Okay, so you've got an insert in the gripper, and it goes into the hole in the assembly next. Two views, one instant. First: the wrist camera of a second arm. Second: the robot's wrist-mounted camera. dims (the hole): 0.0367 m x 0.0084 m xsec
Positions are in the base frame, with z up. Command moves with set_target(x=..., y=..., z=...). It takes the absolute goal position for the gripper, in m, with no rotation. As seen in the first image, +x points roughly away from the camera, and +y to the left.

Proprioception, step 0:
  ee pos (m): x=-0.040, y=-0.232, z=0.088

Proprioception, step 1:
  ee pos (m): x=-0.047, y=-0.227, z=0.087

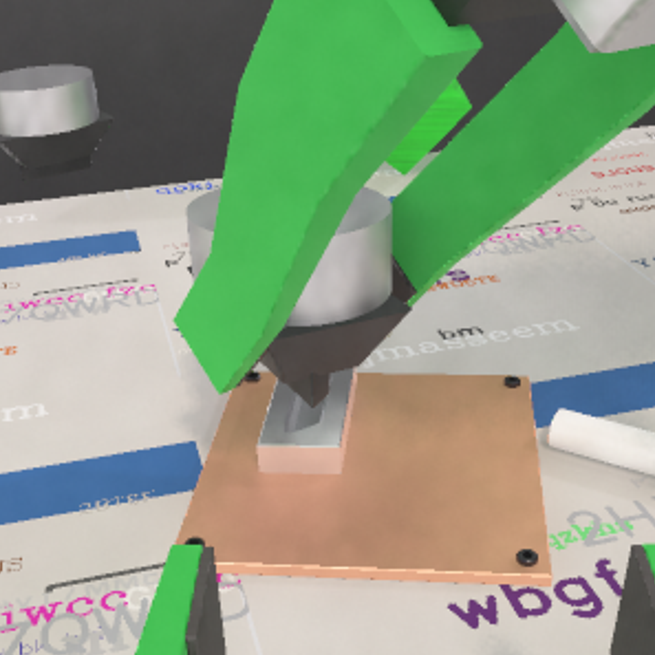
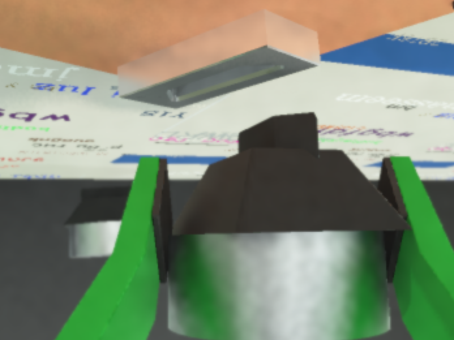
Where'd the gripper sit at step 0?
x=-0.040, y=-0.232, z=0.088

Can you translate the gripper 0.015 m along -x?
set_target(x=-0.062, y=-0.227, z=0.087)

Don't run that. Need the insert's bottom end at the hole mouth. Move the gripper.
set_target(x=-0.032, y=-0.228, z=0.072)
